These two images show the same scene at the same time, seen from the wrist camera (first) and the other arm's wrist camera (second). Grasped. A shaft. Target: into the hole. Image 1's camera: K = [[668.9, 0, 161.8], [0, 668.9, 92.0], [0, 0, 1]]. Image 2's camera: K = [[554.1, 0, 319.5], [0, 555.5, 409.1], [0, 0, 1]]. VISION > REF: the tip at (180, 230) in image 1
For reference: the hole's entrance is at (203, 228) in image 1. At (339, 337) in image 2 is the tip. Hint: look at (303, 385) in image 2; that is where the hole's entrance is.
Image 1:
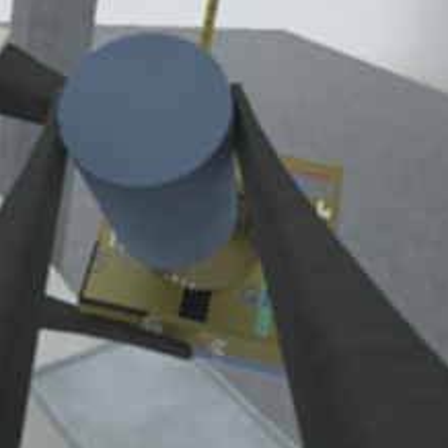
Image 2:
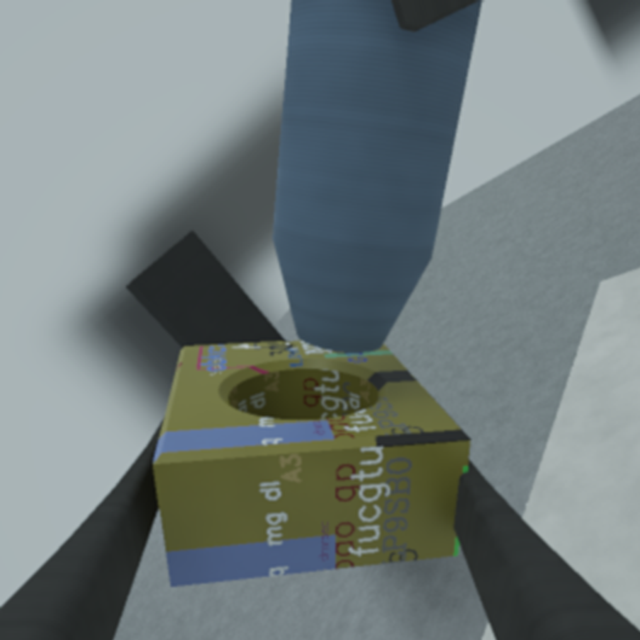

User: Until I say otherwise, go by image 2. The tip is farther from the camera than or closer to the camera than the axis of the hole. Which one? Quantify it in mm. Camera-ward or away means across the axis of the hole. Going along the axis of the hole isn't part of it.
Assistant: closer, 4 mm
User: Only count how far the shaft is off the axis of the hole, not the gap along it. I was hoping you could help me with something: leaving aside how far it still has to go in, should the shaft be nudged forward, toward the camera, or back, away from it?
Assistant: back
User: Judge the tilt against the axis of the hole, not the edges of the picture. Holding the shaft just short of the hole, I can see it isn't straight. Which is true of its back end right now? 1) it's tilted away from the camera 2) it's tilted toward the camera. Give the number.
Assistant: 2
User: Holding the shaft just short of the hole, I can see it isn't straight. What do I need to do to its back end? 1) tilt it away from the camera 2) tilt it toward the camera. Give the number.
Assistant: 1
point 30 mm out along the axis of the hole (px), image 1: (203, 176)
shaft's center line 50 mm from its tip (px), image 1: (156, 148)
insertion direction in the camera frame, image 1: [0.05, 0.60, 0.80]
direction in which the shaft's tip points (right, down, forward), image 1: [0.12, 0.51, 0.85]
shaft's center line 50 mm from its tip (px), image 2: (377, 60)
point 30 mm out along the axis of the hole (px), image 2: (300, 246)
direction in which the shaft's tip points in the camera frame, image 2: [-0.12, 0.90, 0.42]
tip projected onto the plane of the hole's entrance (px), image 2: (339, 390)
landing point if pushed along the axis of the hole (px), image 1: (181, 248)
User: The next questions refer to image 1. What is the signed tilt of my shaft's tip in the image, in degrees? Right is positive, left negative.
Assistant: 4.2°
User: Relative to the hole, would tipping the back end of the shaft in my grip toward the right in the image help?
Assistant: Yes
